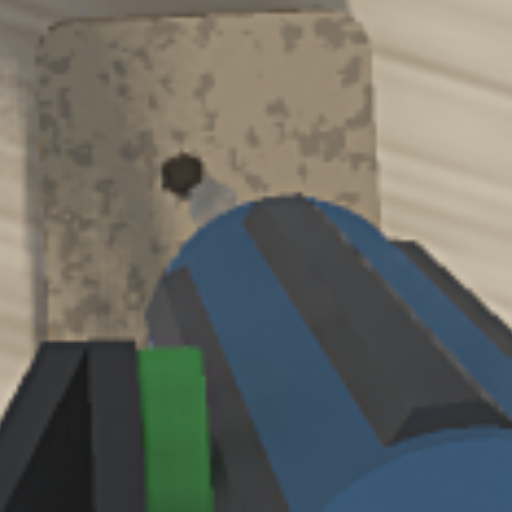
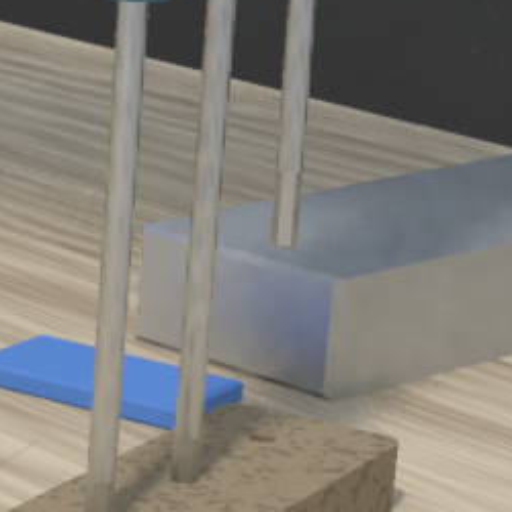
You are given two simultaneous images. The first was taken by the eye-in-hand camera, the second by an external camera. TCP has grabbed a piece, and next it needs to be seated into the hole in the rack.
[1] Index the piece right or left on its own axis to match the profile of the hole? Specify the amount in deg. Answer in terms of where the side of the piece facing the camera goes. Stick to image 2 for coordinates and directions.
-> Right, 3°
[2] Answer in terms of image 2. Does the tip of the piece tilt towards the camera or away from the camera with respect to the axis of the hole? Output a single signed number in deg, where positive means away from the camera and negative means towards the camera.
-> 0
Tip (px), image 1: (211, 201)
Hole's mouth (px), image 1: (183, 175)
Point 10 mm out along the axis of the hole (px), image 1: (190, 185)
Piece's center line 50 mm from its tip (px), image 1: (260, 287)
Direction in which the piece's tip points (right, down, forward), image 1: [0.01, 0.10, 0.99]
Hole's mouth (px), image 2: (262, 437)
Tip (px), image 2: (283, 245)
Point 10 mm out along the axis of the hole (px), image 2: (268, 366)
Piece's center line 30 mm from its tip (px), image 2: (301, 15)
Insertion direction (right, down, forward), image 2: [-0.03, 0.94, 0.33]
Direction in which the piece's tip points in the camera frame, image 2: [-0.02, 0.94, 0.33]
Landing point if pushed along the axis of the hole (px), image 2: (266, 438)
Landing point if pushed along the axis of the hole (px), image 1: (190, 173)
